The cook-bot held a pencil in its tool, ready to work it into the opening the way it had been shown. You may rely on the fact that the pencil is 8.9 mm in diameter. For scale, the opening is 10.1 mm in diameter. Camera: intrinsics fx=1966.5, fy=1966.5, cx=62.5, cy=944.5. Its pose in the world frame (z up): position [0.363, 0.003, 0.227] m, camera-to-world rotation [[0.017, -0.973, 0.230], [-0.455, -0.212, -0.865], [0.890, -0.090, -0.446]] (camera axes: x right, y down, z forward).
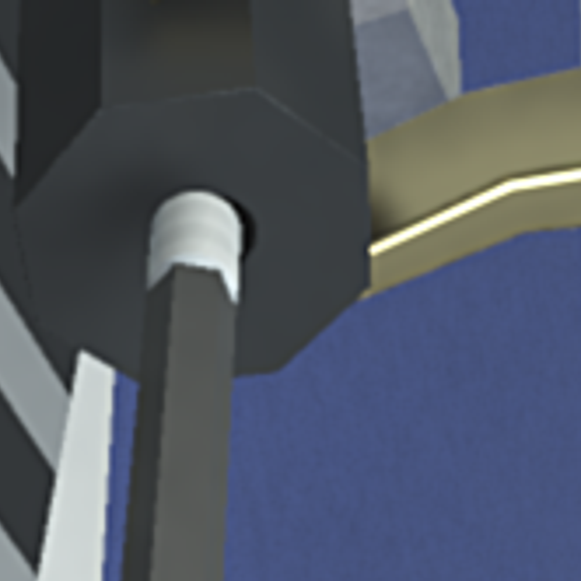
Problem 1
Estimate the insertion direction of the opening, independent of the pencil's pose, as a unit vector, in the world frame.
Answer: [0.95, -0.27, -0.15]
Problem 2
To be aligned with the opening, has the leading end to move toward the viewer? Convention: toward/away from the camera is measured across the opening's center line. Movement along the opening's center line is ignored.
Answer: no
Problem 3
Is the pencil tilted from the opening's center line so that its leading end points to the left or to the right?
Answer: right
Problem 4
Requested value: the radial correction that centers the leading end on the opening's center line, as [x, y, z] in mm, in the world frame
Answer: [-2.8, -8.7, -2.0]
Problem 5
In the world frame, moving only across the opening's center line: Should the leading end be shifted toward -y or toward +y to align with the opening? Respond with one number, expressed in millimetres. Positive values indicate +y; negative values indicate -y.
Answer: -8.7
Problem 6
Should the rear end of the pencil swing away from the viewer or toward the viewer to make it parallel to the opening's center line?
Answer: away
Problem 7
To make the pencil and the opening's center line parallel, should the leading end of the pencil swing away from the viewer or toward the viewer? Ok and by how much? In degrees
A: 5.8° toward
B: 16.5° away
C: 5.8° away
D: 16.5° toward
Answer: A
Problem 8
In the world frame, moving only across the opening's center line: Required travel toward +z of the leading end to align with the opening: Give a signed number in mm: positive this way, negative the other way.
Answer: -2.0
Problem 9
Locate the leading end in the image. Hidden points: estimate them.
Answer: (196, 226)
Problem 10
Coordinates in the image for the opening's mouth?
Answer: (208, 236)
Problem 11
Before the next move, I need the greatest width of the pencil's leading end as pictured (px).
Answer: 68
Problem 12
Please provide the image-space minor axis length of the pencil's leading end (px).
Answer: 60
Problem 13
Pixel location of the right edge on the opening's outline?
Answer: (255, 233)
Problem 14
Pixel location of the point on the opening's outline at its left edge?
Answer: (161, 240)
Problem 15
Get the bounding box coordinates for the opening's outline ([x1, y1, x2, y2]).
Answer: [162, 197, 255, 274]
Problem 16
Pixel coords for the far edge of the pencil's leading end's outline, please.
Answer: (197, 256)
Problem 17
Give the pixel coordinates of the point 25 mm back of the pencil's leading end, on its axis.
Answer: (185, 381)
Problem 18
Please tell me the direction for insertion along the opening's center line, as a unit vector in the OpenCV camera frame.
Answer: [0.01, -0.86, 0.52]
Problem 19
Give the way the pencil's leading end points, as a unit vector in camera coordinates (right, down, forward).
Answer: [0.08, -0.80, 0.59]
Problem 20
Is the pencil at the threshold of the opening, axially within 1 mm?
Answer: no
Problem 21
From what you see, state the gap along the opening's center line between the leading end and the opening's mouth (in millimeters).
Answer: 9.7
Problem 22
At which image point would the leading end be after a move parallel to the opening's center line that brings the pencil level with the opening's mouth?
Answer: (193, 164)
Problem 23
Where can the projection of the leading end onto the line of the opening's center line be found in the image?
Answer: (211, 298)
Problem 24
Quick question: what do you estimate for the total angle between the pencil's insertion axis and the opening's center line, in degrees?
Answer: 6.8
